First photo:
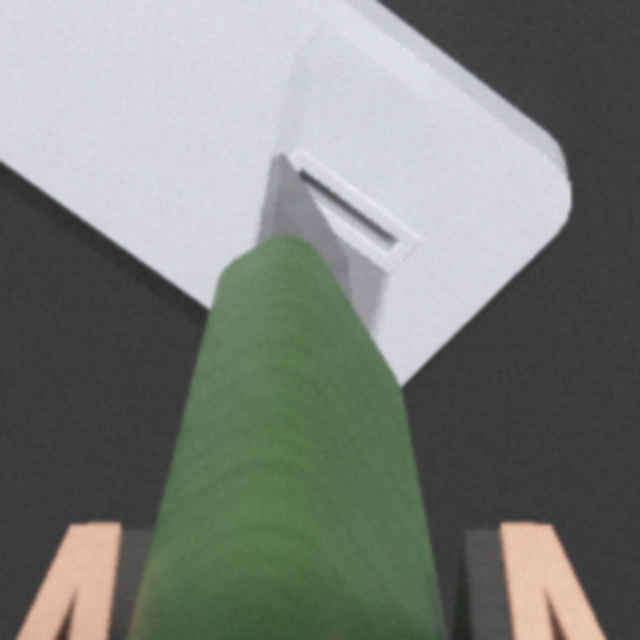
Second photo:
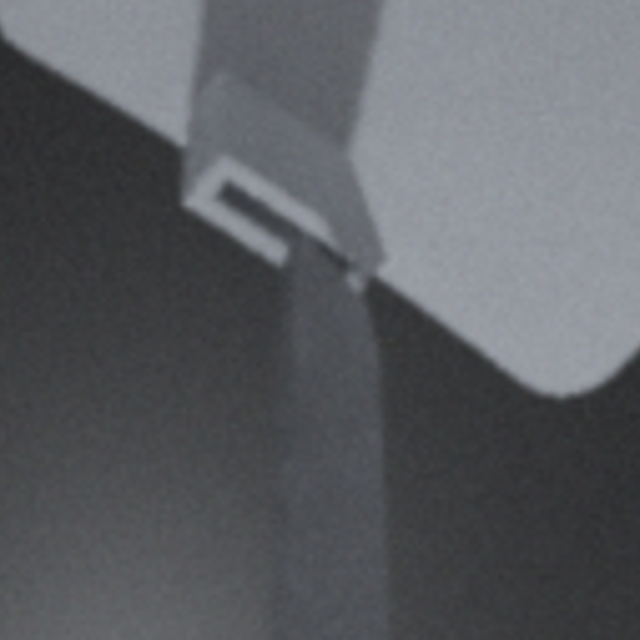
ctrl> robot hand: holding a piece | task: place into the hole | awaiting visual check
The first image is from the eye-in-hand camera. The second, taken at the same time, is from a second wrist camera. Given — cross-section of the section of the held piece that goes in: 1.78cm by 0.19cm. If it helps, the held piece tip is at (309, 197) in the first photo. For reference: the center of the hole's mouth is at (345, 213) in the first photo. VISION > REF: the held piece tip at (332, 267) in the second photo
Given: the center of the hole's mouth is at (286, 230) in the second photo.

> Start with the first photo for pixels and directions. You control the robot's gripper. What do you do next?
Swing the piece's back end 2.2° left and 18.2° to the far side, pivoting on its tip. Twist it 19.4° counterclockwise, as seen from its back end. Shift the piece 6 mm right and 3 mm to the far side. Then guide it straight in.
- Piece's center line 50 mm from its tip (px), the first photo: (308, 286)
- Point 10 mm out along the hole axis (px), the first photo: (341, 248)
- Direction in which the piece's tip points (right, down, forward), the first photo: [0.00, -0.05, 1.00]
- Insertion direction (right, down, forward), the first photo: [0.08, -0.35, 0.93]
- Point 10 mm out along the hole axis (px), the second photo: (290, 258)
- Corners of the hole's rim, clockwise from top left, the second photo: (228, 179), (356, 264), (341, 281), (213, 197)
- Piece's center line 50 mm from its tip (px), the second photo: (332, 600)
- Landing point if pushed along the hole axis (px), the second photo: (330, 259)
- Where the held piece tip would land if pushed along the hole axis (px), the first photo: (310, 188)
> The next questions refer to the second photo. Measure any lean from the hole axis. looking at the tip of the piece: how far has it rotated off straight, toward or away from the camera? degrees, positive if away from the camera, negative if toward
-16.9°
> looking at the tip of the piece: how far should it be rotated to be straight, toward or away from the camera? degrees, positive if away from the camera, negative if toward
+16.9°
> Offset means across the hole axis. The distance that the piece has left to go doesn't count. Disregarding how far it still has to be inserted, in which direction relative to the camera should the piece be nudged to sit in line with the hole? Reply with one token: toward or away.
toward
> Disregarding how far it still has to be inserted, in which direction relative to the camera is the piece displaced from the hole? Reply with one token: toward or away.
away
